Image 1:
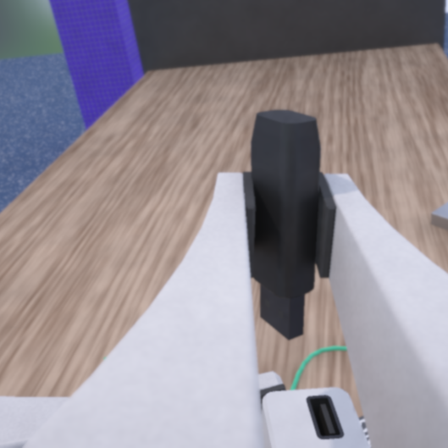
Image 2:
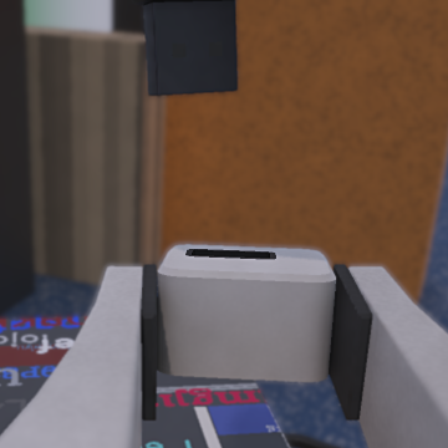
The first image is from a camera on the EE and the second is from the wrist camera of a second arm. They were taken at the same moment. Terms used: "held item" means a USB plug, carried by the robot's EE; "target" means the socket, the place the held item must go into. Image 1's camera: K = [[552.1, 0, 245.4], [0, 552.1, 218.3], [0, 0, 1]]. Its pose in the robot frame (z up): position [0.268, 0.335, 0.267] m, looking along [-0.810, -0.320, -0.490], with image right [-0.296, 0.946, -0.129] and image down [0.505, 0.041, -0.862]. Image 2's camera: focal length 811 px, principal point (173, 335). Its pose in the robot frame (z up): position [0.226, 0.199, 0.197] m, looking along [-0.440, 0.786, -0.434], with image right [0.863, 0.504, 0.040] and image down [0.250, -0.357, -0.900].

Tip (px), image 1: (281, 326)
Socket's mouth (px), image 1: (324, 416)
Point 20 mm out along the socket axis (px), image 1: (332, 354)
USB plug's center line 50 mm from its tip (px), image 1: (285, 119)
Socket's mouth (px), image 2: (230, 254)
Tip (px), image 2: (193, 94)
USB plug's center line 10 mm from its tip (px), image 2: (190, 17)
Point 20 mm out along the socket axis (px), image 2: (236, 125)
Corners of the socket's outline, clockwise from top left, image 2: (193, 249), (269, 252), (270, 258), (191, 255)
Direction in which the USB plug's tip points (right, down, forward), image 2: [0.05, 0.95, 0.30]
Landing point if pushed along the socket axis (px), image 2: (188, 266)
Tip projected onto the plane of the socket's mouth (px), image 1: (275, 401)
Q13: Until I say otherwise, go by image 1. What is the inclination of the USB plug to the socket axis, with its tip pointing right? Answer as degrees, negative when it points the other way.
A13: +3
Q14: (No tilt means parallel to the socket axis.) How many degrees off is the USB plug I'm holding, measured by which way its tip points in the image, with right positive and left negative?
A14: 3°
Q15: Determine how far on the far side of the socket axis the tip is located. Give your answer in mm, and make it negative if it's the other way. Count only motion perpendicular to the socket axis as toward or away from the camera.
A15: +2.5
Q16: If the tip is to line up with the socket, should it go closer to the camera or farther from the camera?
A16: Closer
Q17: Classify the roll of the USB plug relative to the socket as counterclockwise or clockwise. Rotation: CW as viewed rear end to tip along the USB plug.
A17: Counterclockwise
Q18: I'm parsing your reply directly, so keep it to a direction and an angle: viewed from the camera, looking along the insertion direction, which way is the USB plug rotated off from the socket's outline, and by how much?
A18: counterclockwise 25°
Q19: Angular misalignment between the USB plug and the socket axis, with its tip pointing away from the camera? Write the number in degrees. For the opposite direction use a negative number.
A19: -4
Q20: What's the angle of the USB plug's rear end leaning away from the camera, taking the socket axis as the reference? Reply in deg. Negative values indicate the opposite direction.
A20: +4
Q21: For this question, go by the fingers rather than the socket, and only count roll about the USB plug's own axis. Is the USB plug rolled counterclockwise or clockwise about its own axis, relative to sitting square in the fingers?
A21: Counterclockwise
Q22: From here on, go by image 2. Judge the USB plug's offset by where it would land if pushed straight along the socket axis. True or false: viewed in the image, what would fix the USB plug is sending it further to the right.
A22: True
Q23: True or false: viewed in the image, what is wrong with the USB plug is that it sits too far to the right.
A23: False
